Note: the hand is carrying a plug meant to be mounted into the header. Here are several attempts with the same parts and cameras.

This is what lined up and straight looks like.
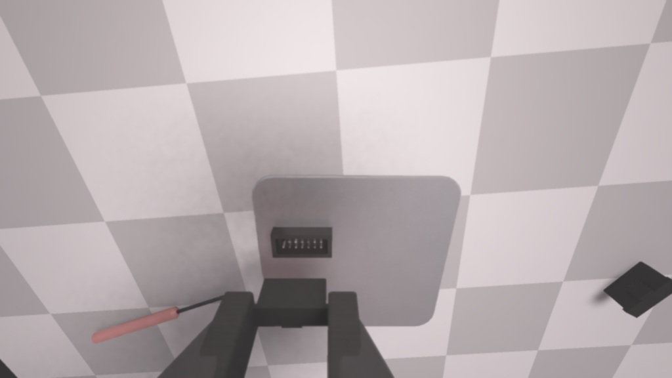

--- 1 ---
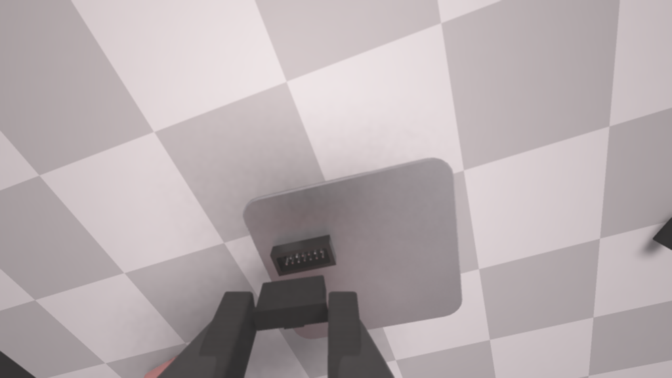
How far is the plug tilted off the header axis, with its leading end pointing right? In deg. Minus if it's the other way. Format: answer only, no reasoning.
-1.5

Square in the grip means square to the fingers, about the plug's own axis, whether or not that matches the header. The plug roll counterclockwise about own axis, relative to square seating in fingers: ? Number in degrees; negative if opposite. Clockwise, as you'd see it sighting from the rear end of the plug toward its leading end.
+8.0

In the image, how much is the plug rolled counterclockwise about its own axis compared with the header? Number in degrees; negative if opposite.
-6.6

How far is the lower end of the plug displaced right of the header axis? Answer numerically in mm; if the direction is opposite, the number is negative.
-2

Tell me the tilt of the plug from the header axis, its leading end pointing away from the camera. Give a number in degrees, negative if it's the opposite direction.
+2.6

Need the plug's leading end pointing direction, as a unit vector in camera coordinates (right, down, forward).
[-0.04, -0.39, 0.92]

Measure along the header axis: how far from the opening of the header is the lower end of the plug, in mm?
21 mm
